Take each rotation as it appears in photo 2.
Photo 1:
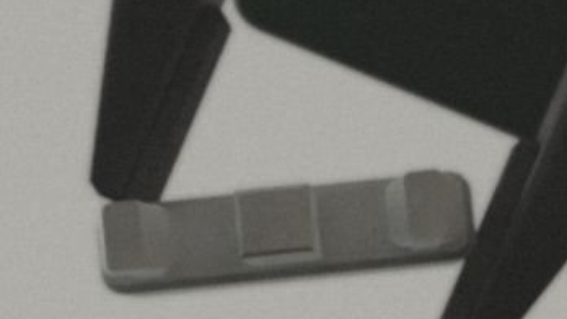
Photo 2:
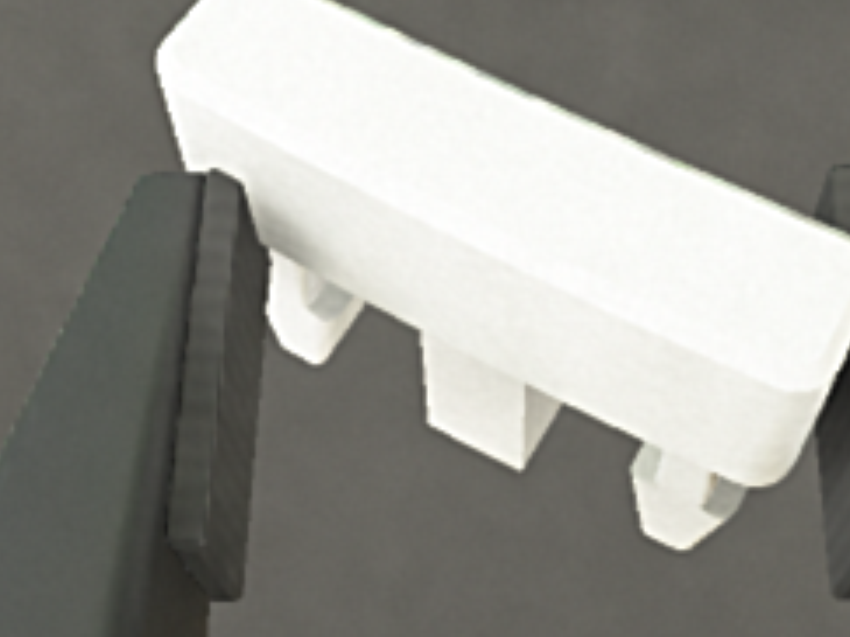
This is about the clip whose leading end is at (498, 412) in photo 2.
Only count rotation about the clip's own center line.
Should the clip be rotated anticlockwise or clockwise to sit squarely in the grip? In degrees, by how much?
Anticlockwise, 29°
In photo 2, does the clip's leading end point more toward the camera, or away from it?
Away
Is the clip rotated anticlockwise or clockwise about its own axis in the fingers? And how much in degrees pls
Clockwise, 29°
